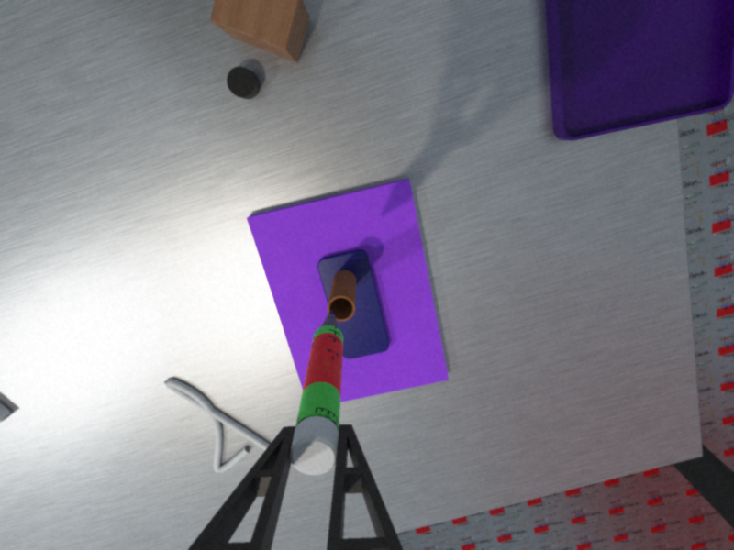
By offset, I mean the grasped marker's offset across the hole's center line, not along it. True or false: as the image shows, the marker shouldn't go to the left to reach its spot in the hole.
True
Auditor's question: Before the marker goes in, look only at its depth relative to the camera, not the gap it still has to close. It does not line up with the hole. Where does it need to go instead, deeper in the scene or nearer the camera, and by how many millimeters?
Deeper in the scene, 11 mm
